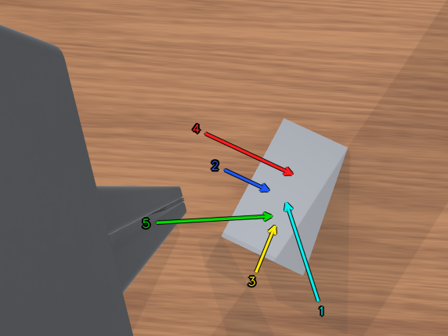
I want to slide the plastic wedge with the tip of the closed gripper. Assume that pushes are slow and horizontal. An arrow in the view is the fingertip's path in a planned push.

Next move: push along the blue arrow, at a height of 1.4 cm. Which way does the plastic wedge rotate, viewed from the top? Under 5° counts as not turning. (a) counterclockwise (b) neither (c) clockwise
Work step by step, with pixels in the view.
The push goes from (225, 170) to (267, 190).
In the view, it goes mostly right.
The center of mass is at (285, 199).
The push's line passes through the center of mass.
Pushing right, through the center of mass, slides it with almost no turn.
Answer: b
